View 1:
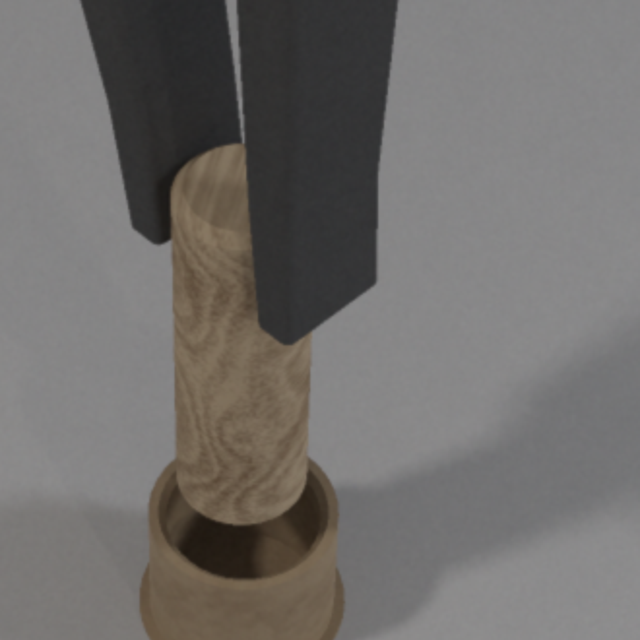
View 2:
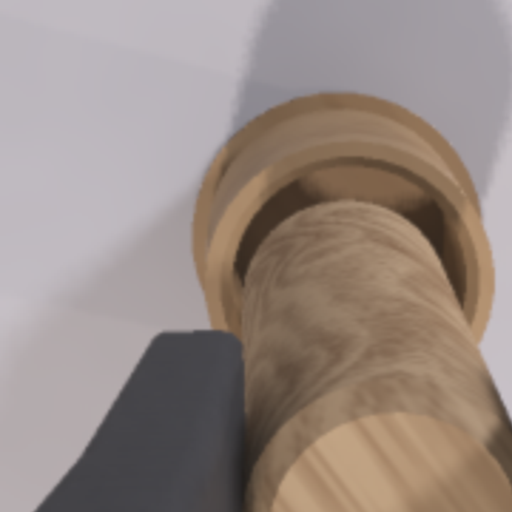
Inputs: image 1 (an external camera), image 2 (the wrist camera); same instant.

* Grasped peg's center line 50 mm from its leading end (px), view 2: (373, 434)
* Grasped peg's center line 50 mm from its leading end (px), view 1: (242, 289)
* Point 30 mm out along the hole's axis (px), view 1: (245, 404)
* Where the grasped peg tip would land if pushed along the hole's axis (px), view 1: (240, 505)
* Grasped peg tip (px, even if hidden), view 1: (241, 479)
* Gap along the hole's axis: 7.7 mm
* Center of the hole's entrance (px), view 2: (350, 284)
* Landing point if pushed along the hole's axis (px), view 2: (340, 281)

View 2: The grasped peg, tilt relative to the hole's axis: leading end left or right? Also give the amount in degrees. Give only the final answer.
0°
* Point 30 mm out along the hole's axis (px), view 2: (368, 353)
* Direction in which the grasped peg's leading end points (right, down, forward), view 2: [-0.05, -0.19, 0.98]
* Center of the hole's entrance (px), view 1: (243, 510)
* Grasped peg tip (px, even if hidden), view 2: (344, 297)
